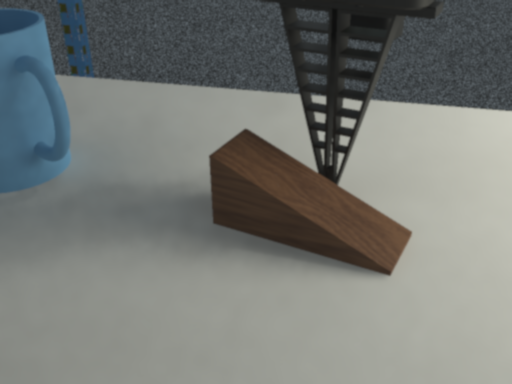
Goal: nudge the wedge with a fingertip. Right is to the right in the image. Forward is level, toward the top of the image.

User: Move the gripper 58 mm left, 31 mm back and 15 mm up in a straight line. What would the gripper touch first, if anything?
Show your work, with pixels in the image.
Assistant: Path of the gripper's tip: [329, 185] to [242, 189]
Height above the table: 7 mm to 23 mm
After 24 mm, a finger hits the wedge at [282, 151].
Answer: The wedge
